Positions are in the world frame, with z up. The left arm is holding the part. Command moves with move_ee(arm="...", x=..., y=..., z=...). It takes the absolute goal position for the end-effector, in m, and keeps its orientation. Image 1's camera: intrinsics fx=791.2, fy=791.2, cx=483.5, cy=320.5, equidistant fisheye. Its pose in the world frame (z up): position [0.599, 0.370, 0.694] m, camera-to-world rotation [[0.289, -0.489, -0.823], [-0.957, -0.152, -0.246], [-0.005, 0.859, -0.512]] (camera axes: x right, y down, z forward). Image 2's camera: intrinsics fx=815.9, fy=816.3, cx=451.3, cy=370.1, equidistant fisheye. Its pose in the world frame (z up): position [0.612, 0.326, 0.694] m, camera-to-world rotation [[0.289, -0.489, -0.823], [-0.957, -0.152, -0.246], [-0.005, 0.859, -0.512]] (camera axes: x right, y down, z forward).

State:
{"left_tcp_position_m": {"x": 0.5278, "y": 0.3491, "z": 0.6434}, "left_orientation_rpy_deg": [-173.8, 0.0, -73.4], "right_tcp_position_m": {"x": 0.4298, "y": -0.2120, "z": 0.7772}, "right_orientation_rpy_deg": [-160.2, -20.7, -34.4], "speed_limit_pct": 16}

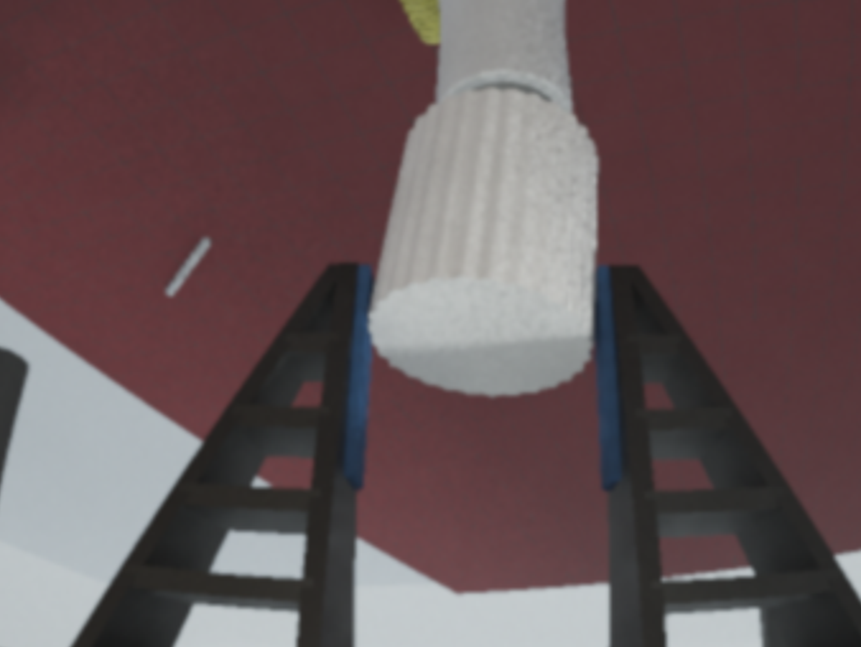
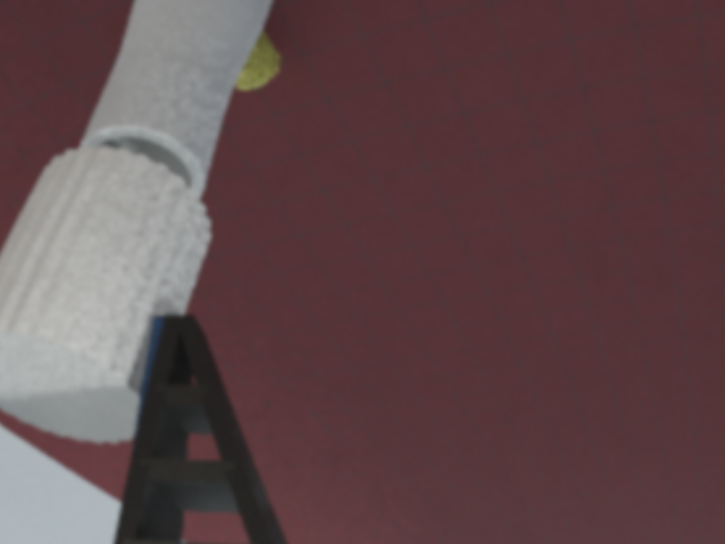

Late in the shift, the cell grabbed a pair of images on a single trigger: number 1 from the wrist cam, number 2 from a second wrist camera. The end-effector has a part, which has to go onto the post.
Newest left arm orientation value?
[-173.8, 0.0, -73.4]
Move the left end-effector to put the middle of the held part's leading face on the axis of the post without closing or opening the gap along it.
move_ee(arm="left", x=0.5280, y=0.3487, z=0.6434)
